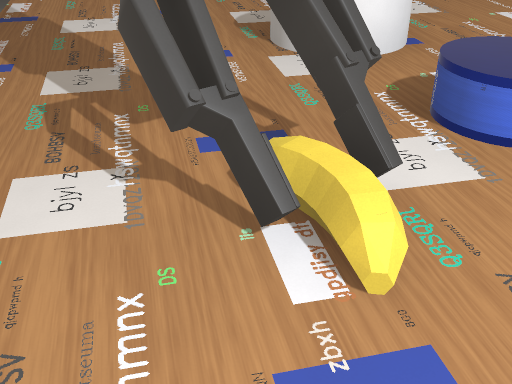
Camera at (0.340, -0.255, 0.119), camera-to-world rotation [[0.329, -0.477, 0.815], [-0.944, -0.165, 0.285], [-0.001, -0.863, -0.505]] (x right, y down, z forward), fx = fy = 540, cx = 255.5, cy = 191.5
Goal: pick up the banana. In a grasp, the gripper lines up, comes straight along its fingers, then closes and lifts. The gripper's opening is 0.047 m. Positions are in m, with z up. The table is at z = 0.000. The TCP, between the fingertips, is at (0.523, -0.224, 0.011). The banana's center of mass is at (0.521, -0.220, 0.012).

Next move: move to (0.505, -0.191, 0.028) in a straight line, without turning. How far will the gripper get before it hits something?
About 0.012 m
